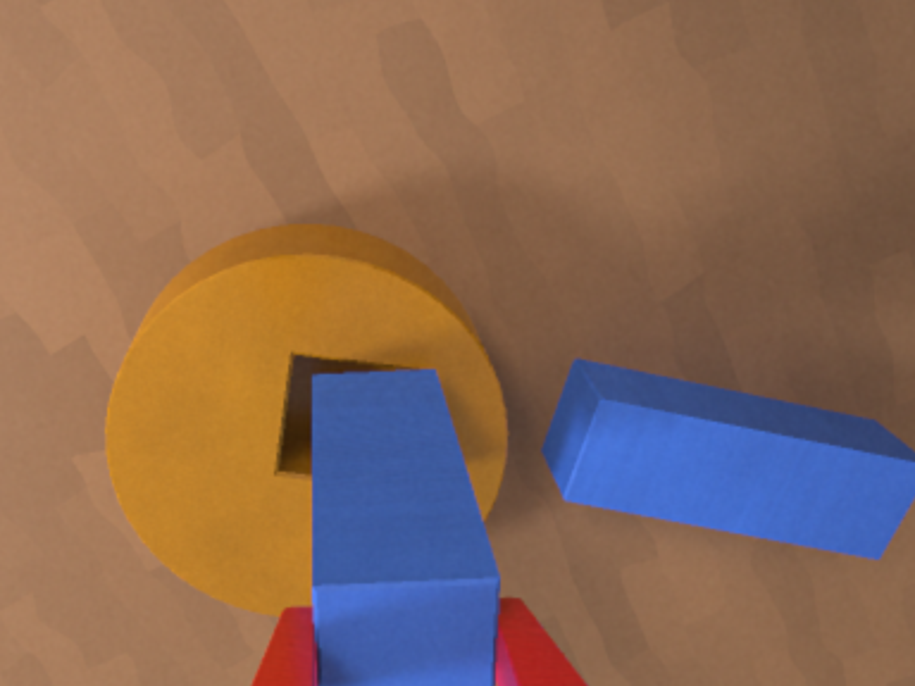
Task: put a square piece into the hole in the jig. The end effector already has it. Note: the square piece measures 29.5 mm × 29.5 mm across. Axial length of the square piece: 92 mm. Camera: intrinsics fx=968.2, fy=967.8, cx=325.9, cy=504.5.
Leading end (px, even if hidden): (374, 427)
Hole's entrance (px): (349, 424)
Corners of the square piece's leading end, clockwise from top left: (314, 376), (432, 371), (431, 475), (320, 480)
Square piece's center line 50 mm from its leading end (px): (388, 529)
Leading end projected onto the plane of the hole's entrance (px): (373, 421)
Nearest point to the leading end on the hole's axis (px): (349, 430)
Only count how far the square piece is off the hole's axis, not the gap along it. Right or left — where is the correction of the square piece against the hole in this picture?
Left
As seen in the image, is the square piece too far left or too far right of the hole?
Too far right
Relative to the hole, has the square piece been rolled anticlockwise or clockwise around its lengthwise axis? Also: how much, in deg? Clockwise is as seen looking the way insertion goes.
Anticlockwise, 11 degrees
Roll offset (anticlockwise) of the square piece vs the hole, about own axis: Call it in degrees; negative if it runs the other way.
11
